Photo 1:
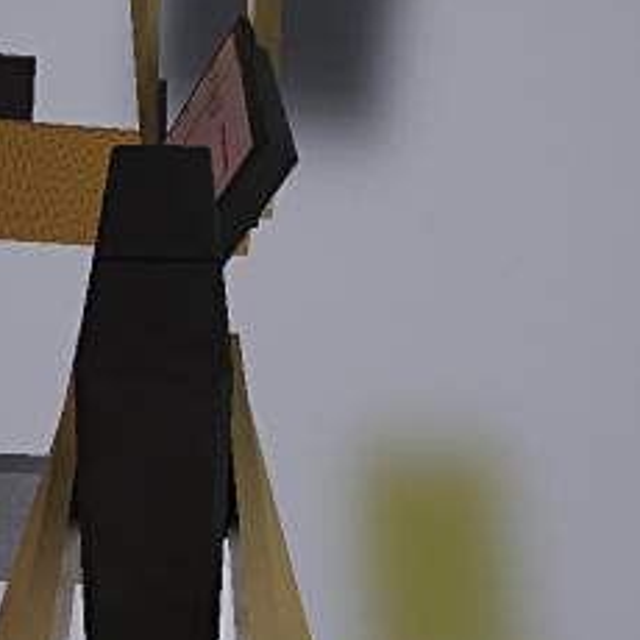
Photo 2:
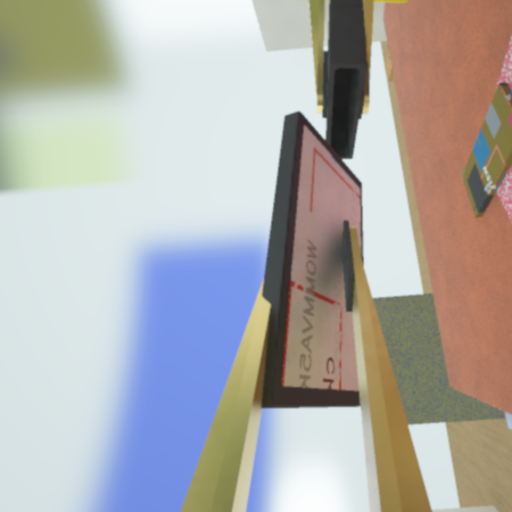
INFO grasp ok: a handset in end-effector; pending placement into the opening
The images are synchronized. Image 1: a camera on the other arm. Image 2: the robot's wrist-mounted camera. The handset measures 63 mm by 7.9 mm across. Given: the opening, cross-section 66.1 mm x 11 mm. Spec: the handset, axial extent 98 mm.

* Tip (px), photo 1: [196, 276]
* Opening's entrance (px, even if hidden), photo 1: [159, 332]
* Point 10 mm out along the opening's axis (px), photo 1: [160, 302]
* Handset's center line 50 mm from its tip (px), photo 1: [195, 175]
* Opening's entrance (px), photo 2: [342, 119]
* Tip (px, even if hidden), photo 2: [328, 153]
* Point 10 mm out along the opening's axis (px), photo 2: [343, 135]
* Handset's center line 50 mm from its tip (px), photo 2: [324, 258]
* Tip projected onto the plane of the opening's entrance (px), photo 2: [328, 119]
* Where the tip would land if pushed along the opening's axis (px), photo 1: [198, 332]
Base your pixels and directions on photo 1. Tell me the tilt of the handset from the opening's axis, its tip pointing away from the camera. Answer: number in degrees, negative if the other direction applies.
0
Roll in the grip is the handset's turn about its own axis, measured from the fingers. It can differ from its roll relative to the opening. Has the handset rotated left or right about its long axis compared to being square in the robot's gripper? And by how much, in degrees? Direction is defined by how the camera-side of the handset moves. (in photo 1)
Right, 29°
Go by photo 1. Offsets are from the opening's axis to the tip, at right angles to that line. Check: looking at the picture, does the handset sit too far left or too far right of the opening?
Too far right
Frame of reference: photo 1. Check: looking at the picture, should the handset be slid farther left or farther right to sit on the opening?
Farther left
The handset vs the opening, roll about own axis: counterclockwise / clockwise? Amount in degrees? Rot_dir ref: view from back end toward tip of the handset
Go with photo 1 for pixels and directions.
Counterclockwise, 29°
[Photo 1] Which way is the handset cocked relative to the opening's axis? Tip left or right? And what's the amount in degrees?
Left, 1°
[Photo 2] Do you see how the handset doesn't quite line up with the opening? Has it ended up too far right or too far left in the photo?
It's ended up too far left.
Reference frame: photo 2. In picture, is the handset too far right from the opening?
No
